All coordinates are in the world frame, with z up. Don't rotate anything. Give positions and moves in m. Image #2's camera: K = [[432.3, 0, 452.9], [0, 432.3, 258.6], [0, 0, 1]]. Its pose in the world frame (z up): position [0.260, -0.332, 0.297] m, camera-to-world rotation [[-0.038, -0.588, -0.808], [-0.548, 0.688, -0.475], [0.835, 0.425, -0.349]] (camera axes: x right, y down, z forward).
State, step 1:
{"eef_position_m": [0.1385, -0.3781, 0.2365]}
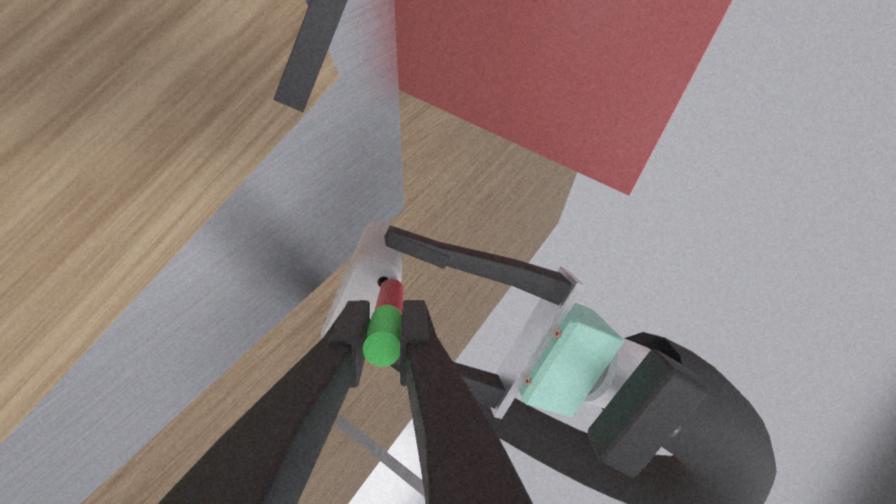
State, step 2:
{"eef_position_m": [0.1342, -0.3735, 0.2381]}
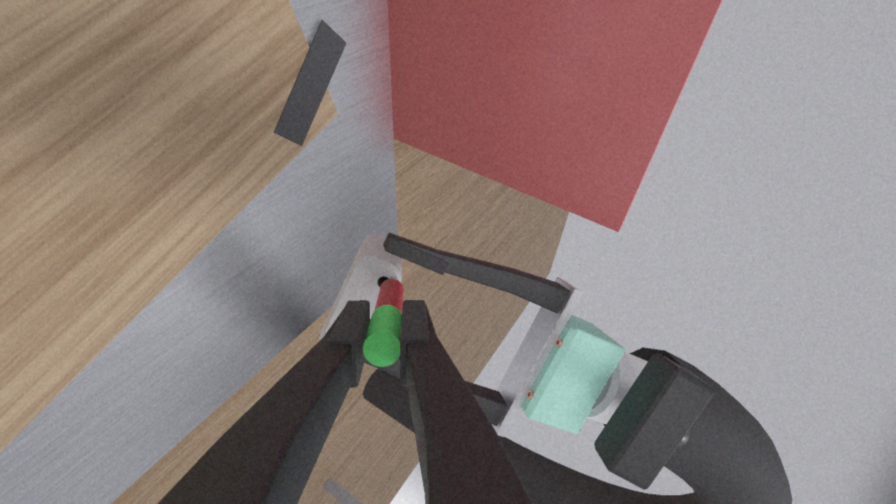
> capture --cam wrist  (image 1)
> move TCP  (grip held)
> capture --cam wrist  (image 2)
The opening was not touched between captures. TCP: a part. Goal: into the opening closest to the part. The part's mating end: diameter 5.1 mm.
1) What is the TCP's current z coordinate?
0.2381 m
